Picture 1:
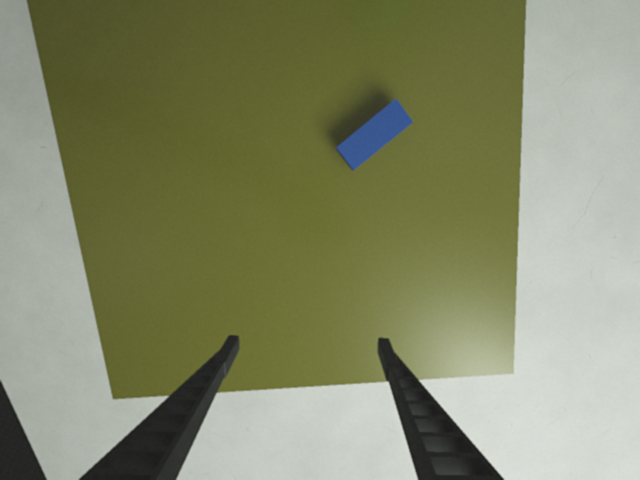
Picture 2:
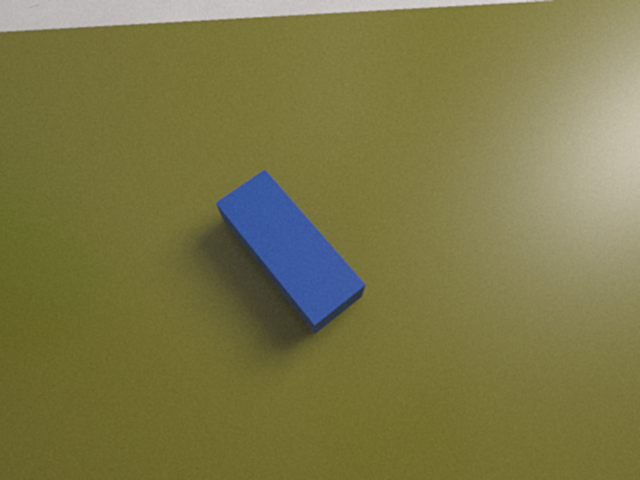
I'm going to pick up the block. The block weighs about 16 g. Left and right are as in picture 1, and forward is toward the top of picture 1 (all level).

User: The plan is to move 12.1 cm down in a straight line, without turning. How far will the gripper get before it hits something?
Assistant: All the way
